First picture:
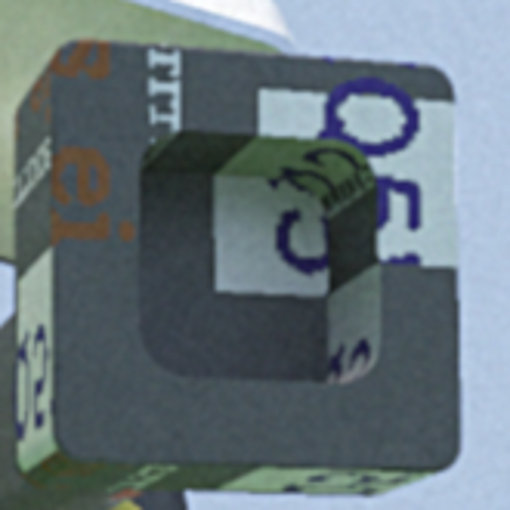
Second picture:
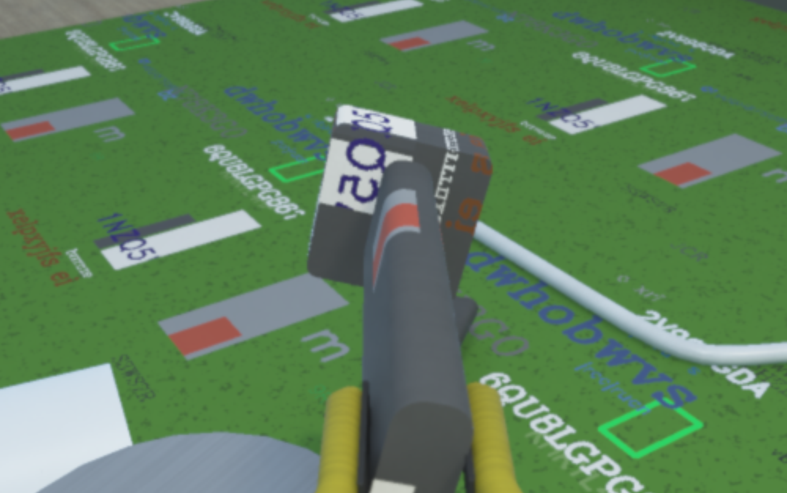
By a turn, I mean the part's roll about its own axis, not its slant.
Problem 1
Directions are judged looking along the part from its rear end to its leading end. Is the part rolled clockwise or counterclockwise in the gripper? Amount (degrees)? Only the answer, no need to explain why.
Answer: clockwise, 15.5 degrees
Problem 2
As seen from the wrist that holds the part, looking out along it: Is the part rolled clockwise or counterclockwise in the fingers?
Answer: clockwise
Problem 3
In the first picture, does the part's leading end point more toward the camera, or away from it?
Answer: toward
